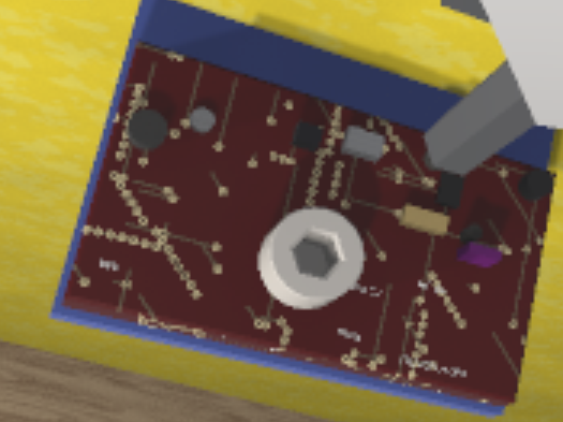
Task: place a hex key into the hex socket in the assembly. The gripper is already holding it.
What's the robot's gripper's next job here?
It's lined up and straight, so slide it straight in.
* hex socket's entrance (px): (318, 253)
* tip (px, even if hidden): (452, 146)
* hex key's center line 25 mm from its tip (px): (519, 93)
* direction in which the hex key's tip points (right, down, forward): [-0.43, 0.17, 0.89]
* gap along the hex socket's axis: 83.3 mm
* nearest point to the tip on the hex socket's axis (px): (451, 146)
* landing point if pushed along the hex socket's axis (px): (318, 253)
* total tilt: 0°
